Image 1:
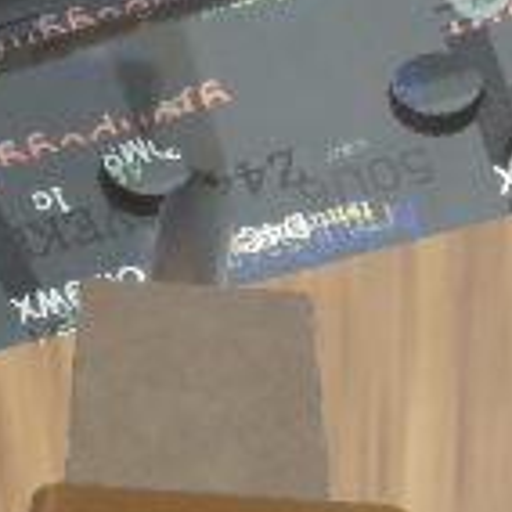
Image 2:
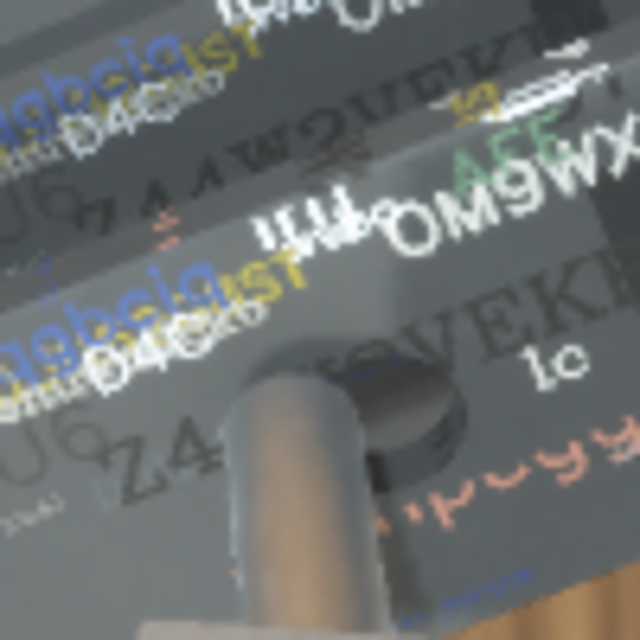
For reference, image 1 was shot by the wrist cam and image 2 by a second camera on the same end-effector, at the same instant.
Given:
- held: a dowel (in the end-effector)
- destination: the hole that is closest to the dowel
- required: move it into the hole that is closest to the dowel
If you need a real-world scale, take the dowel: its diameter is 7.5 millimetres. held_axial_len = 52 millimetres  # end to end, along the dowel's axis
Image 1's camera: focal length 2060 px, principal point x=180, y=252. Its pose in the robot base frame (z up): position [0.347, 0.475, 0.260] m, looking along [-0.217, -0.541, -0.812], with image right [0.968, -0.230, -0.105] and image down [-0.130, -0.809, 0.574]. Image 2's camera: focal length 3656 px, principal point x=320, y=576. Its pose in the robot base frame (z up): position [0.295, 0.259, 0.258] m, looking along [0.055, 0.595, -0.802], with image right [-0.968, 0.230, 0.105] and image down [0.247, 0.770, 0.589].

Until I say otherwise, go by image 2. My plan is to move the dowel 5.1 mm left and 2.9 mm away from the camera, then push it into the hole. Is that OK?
Not yet. That move goes the wrong way. Swing the dowel's rear end 3 degrees towards the camera, pivoting on its tip. Move the dowel 5.1 mm right and 2.9 mm away from the camera. Then push it straight in.
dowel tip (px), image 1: x=196, y=216
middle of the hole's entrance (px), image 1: x=143, y=178
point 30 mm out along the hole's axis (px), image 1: x=102, y=368
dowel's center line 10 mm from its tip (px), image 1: x=187, y=271
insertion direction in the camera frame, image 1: [0.10, -0.57, 0.81]
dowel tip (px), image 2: x=291, y=430
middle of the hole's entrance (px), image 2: x=384, y=424
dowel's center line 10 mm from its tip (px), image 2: x=306, y=547
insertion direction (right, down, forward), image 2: [-0.10, -0.59, 0.80]
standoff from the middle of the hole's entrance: 3.0 mm
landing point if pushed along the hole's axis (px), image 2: x=285, y=399
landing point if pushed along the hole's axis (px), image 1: x=199, y=199
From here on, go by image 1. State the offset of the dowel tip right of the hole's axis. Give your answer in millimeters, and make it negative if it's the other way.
5.7
